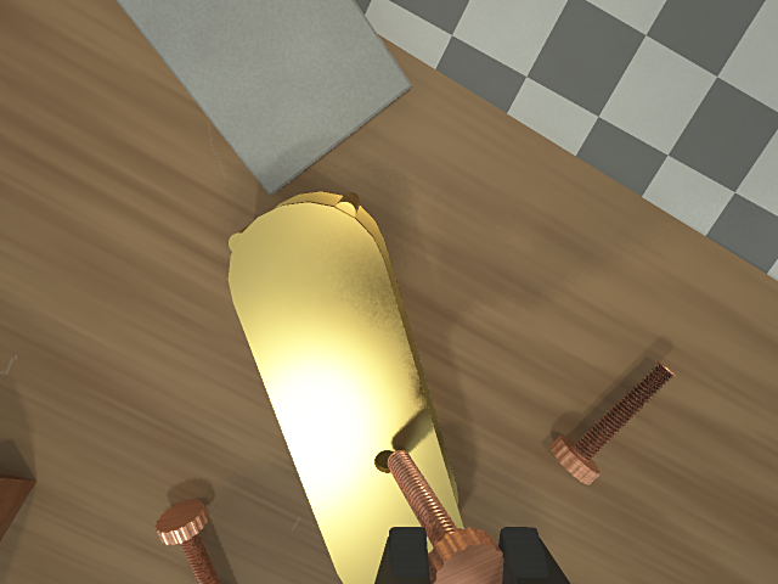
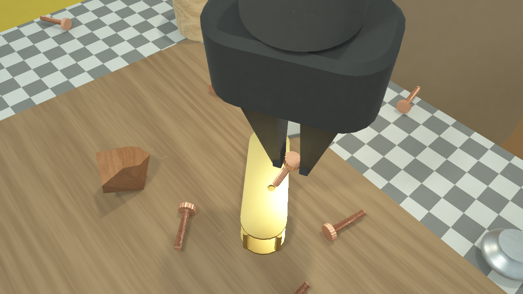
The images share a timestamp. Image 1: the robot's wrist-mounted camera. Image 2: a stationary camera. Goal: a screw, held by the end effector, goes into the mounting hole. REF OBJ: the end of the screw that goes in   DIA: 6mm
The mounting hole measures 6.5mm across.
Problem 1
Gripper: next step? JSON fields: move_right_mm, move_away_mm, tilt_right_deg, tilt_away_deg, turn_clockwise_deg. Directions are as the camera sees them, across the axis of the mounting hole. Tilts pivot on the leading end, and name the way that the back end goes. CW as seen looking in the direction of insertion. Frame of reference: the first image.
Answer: {"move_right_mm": -2.7, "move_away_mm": 2.6, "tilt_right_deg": -18, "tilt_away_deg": 0, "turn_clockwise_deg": 0}
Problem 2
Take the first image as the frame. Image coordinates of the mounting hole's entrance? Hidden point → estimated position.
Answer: (387, 461)
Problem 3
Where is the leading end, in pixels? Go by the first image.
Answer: (398, 460)
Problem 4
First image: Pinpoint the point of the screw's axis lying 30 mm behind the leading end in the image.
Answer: (451, 547)
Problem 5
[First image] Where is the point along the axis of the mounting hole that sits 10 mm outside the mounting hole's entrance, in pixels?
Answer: (387, 486)
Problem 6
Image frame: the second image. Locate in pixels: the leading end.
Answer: (275, 183)
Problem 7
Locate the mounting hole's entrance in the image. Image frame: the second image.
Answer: (271, 188)
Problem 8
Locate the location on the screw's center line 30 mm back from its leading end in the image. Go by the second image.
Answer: (289, 164)
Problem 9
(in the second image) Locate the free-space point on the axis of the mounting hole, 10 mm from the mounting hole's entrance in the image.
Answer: (272, 180)
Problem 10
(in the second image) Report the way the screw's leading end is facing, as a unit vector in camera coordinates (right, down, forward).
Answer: [-0.32, 0.54, 0.78]
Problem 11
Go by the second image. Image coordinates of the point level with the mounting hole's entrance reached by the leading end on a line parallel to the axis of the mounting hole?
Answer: (275, 186)
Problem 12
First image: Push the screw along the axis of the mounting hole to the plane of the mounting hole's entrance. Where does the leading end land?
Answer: (398, 452)
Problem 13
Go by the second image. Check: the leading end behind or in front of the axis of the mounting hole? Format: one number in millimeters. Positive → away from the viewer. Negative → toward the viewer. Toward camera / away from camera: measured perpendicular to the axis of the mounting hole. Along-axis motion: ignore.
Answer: 2
